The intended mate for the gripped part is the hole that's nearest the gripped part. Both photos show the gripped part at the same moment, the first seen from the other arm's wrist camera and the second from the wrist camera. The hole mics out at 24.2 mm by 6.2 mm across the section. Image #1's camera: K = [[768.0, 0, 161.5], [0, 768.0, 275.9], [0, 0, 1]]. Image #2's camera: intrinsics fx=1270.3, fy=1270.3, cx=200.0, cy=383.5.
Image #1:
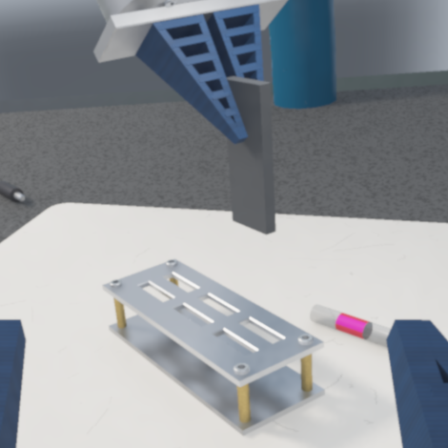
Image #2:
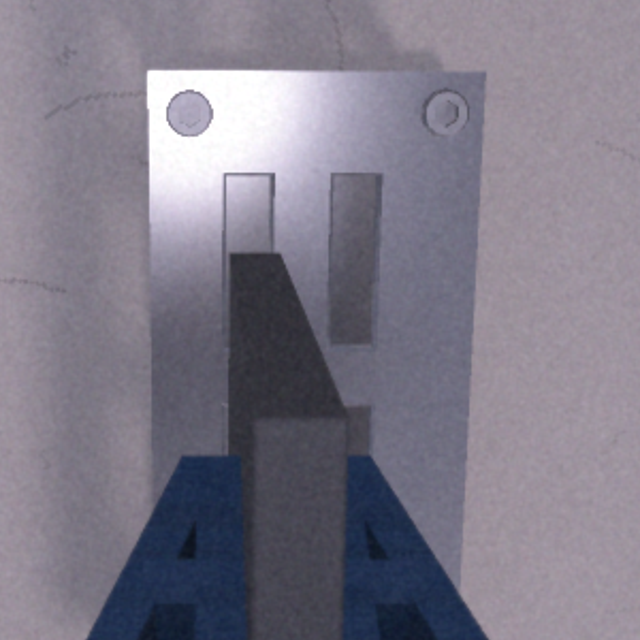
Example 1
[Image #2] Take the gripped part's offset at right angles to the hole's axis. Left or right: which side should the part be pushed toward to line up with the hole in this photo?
right

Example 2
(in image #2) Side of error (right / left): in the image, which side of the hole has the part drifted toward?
Left

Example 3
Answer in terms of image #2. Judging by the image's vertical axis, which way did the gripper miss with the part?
Down

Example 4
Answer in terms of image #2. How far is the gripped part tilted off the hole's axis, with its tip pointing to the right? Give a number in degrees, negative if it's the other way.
1
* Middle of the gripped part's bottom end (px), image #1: [253, 226]
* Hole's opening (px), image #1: [260, 329]
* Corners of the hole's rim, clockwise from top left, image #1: [238, 322], [249, 317], [283, 337], [272, 342]
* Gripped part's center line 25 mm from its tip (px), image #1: [250, 169]
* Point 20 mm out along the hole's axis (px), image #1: [258, 290]
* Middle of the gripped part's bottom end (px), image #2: [253, 364]
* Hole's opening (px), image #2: [248, 263]
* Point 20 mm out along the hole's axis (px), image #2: [256, 286]
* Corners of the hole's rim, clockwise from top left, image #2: [226, 176], [271, 176], [269, 348], [225, 348]
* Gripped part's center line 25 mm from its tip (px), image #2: [265, 432]
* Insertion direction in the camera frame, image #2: [-0.01, -0.23, 0.97]
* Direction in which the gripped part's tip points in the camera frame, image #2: [0.00, -0.25, 0.97]
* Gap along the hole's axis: 48.6 mm
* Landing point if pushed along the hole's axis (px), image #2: [234, 288]
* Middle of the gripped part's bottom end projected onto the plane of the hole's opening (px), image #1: [259, 325]

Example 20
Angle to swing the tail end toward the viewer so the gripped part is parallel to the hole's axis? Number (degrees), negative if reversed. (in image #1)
1

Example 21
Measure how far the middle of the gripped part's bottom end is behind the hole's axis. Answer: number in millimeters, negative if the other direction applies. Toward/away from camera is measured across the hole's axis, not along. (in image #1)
3.9

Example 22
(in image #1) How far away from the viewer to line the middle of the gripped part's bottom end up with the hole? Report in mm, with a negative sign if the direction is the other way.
-3.9
